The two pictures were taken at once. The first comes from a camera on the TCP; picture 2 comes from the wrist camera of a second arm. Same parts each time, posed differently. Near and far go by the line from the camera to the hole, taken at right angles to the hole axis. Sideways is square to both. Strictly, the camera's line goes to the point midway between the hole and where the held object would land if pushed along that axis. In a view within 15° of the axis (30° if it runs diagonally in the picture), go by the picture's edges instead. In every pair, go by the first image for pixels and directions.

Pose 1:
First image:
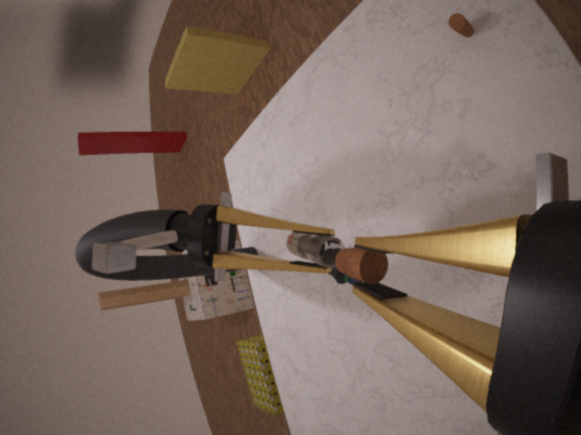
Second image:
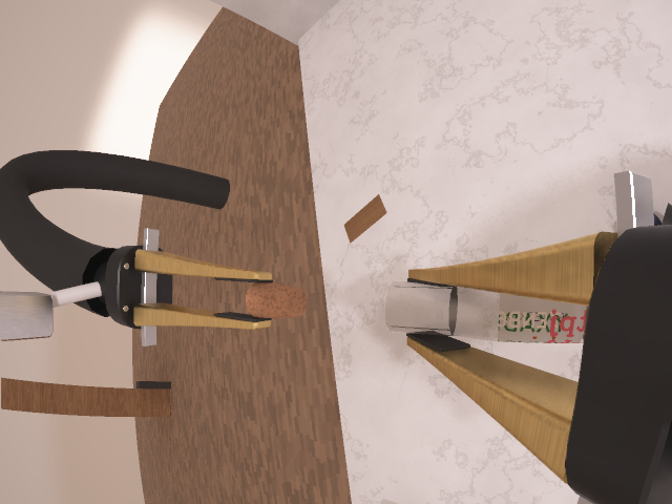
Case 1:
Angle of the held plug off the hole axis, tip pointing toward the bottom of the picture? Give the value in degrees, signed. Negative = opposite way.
4
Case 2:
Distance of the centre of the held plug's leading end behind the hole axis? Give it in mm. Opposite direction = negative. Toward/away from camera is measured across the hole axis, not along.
-10.4
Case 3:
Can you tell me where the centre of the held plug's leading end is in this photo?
[346, 260]
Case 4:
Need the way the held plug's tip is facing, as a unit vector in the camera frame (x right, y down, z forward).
[-0.39, 0.02, 0.92]

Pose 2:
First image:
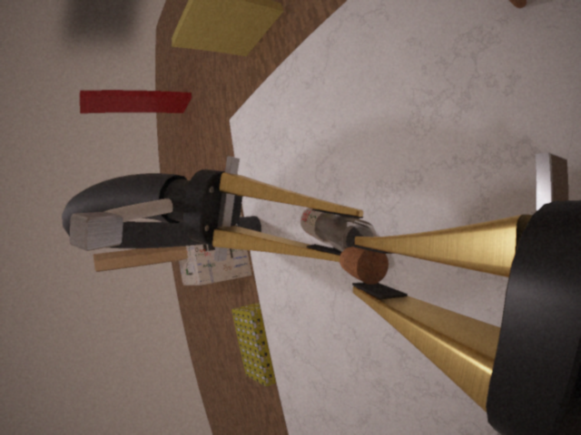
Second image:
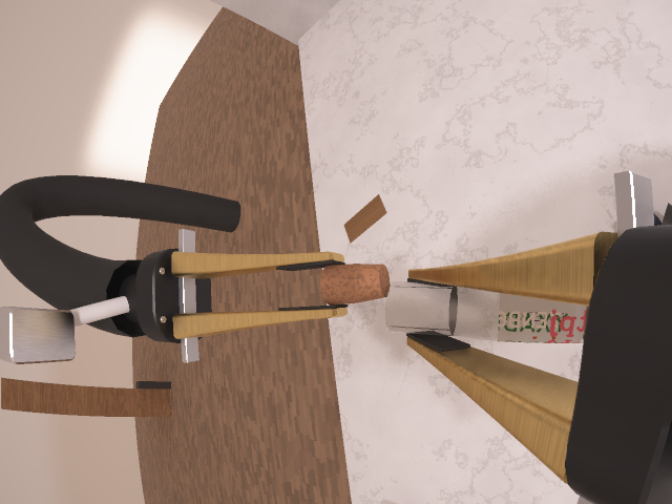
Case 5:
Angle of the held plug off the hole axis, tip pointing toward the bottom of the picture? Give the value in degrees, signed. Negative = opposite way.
6
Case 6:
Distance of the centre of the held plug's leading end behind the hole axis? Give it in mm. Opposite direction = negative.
-1.0
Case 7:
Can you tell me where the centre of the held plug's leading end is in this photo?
[350, 259]
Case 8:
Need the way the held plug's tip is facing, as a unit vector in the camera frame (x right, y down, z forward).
[-0.25, -0.01, 0.97]
